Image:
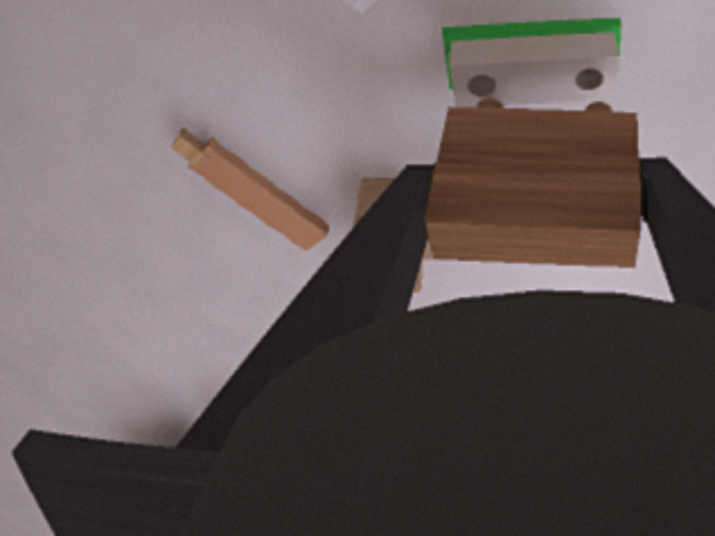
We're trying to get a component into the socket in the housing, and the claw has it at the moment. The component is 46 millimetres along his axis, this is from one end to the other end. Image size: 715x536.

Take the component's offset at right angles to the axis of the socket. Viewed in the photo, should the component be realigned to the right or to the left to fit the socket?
Left
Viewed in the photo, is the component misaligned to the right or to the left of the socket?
Right
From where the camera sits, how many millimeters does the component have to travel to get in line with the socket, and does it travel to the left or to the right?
2 mm, to the left
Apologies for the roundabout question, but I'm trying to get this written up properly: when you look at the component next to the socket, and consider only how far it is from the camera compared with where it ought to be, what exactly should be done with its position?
Move it closer to the camera
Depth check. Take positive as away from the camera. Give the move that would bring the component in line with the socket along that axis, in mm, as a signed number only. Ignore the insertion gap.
-5
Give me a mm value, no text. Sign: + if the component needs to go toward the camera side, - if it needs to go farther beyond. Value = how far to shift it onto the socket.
5
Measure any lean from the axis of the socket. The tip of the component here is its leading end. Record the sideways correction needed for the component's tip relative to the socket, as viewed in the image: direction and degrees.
Left, 8°
